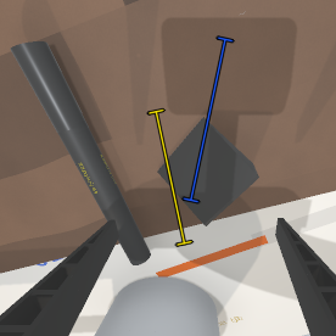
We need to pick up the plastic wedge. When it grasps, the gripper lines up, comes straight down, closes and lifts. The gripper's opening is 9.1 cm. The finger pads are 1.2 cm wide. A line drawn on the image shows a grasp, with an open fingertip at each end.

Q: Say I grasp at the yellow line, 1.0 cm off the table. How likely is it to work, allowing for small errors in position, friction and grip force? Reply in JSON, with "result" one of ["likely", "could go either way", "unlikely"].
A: {"result": "unlikely"}
